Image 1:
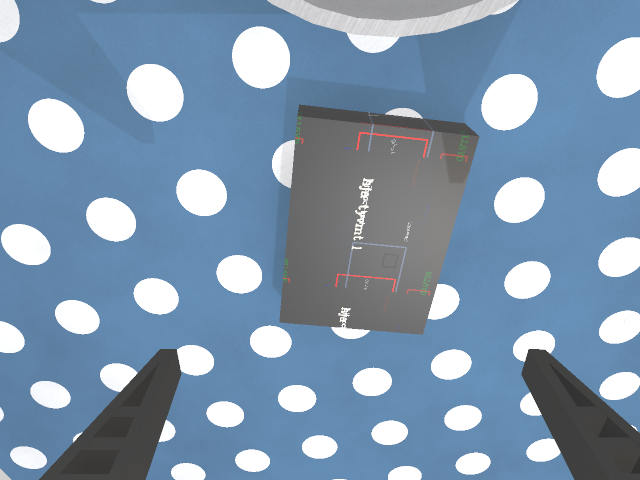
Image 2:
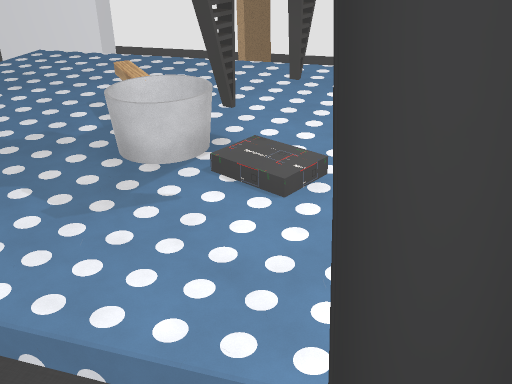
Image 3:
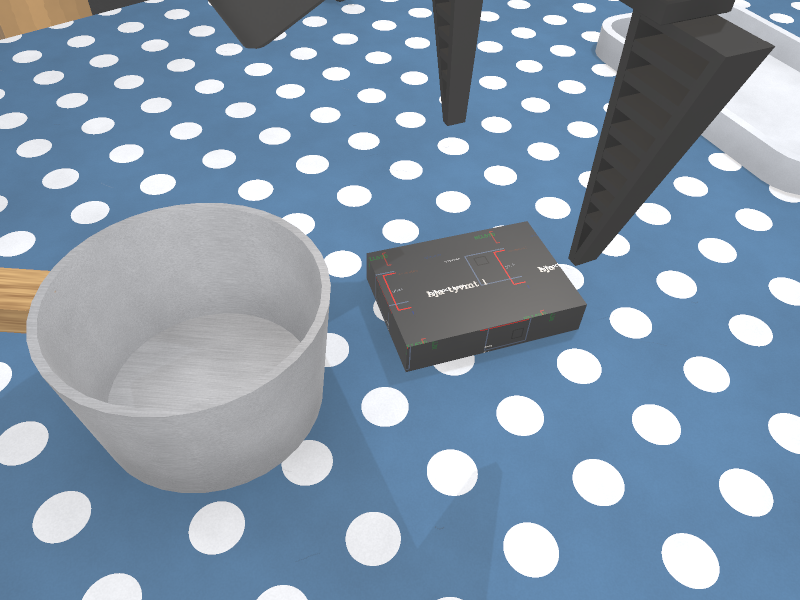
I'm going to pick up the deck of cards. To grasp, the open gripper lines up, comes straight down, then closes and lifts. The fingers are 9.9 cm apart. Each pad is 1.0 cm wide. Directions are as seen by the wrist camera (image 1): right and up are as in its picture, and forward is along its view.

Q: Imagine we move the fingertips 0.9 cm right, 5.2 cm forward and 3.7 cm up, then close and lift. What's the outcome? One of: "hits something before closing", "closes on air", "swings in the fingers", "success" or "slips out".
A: closes on air
